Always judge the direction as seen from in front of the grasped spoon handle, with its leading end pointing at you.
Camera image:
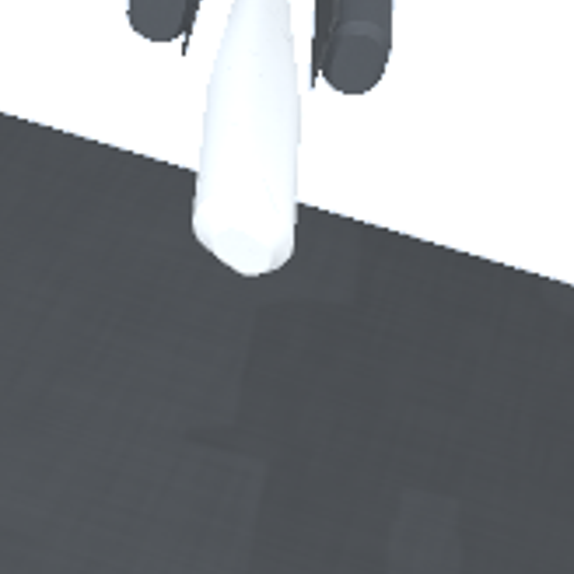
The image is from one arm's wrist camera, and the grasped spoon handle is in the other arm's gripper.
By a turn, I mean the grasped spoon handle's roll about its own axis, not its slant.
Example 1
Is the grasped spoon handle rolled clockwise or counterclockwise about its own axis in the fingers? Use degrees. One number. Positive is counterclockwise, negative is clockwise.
-22
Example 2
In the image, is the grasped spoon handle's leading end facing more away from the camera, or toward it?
toward
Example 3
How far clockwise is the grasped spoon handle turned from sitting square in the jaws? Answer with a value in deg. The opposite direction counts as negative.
22
